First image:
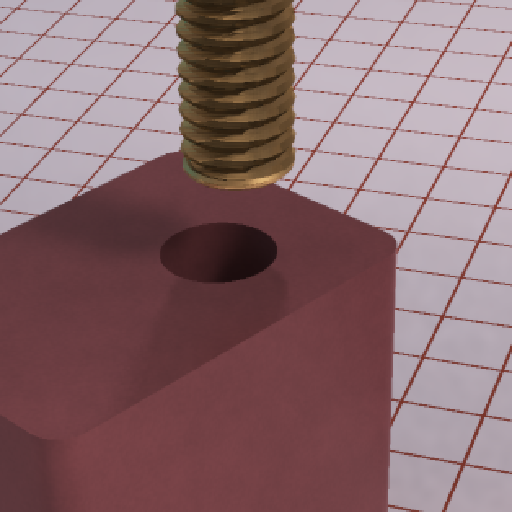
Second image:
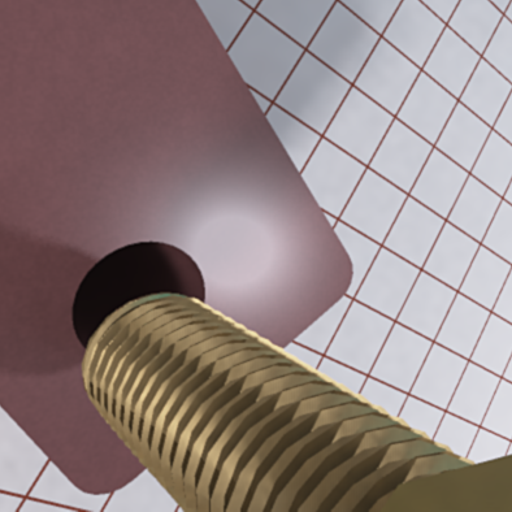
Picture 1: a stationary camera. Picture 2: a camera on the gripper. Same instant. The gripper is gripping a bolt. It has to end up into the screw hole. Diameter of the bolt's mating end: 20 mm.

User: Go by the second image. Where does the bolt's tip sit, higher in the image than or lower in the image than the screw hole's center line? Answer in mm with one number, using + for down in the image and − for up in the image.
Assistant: 3.1

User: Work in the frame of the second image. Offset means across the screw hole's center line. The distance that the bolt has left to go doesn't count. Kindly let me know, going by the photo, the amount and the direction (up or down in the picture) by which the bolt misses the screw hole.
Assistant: Down, 3.1 mm
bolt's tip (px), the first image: [238, 165]
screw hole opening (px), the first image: [218, 252]
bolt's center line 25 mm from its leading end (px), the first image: [235, 28]
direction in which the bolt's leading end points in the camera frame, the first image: [0.07, 0.79, 0.60]
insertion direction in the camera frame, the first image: [0.07, 0.79, 0.61]
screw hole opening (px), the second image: [142, 303]
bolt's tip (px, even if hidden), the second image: [153, 355]
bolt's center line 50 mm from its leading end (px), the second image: [312, 485]
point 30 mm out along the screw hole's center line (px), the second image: [208, 347]
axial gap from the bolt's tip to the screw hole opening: 18.9 mm
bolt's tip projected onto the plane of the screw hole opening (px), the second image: [116, 326]
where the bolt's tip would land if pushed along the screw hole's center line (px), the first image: [240, 260]

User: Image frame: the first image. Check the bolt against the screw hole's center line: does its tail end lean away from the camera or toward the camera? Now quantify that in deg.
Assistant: 0°
